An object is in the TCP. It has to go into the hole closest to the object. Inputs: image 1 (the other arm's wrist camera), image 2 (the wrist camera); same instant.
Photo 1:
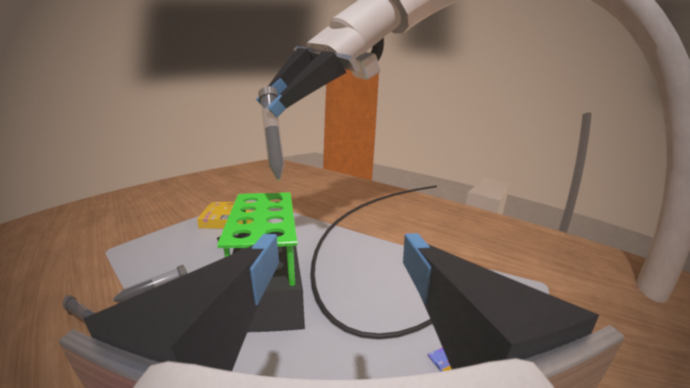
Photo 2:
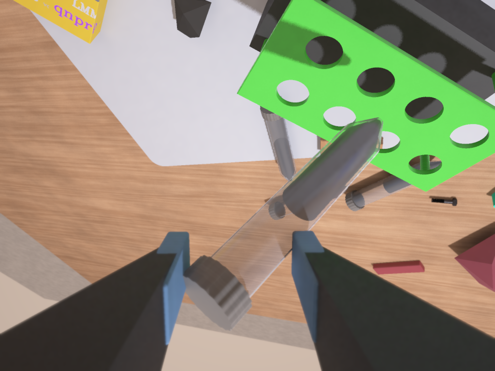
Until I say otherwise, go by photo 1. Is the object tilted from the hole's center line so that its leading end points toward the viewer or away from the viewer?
Toward

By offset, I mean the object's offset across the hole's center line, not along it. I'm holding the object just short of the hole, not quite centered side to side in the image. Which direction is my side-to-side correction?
Leftward.

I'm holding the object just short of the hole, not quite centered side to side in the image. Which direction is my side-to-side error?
Rightward.

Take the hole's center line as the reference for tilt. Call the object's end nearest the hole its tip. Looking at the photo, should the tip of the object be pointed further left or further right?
It should be pointed further left.

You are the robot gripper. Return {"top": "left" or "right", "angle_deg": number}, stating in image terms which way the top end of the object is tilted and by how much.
{"top": "left", "angle_deg": 7}
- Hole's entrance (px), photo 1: [275, 208]
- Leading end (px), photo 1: [278, 179]
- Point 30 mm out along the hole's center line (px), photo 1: [274, 178]
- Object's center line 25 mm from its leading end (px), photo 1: [275, 154]
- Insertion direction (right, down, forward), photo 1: [-0.05, 0.94, 0.33]
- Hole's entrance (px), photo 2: [375, 82]
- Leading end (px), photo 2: [378, 121]
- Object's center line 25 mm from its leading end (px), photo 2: [344, 157]
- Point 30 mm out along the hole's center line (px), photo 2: [371, 132]
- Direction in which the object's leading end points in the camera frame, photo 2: [0.65, -0.58, 0.50]
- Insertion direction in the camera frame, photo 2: [0.23, -0.79, 0.57]
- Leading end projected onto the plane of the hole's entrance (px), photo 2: [381, 75]
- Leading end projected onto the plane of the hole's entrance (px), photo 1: [279, 207]

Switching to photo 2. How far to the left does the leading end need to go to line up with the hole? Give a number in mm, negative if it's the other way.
2.1

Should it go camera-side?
No.

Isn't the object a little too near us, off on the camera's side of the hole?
Yes
